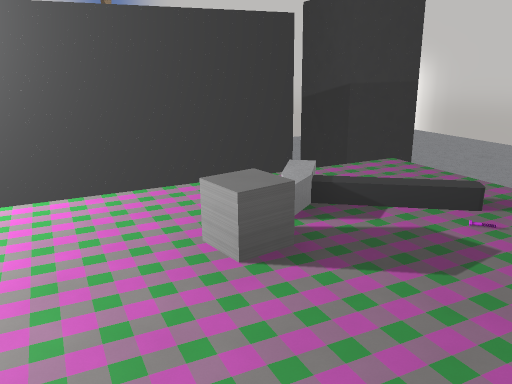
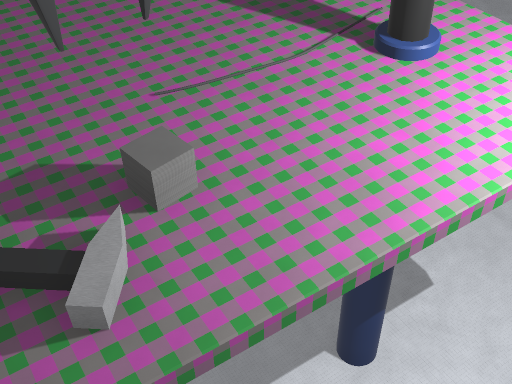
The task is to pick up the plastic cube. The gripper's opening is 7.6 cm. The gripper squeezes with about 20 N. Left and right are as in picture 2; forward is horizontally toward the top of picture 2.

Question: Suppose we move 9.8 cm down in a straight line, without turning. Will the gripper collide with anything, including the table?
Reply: No.
